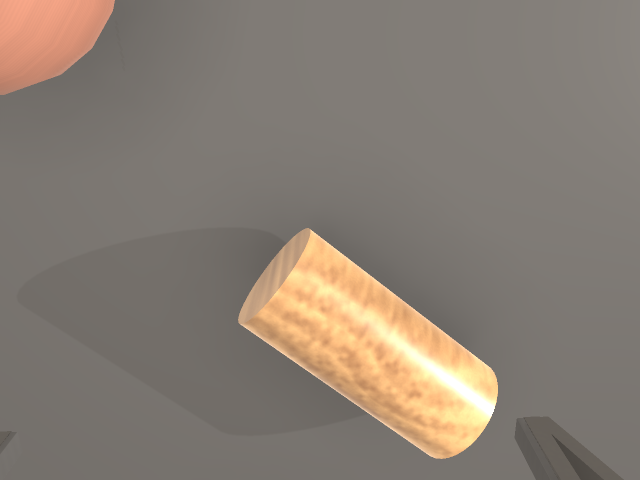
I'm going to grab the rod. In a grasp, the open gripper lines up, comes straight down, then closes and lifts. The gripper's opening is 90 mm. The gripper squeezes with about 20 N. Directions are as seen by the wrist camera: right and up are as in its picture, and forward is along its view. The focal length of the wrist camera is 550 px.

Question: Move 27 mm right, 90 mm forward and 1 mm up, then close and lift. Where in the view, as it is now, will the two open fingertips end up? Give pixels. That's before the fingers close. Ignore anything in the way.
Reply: (240, 341) and (500, 334)

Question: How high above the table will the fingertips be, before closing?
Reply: 14 mm

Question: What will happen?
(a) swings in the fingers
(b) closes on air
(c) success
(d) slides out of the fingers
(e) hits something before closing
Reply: c

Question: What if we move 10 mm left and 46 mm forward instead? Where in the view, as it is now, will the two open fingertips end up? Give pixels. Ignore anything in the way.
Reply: (78, 377) and (416, 368)

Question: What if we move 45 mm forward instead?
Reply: (113, 378) and (454, 369)
